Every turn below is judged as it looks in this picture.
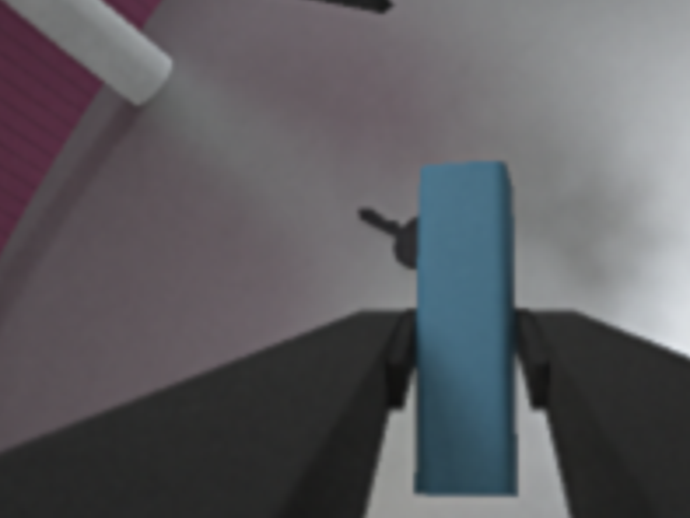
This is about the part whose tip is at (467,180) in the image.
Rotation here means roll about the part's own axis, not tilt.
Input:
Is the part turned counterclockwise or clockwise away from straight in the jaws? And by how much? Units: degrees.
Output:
Counterclockwise, 9 deg

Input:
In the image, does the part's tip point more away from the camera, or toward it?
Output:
Away
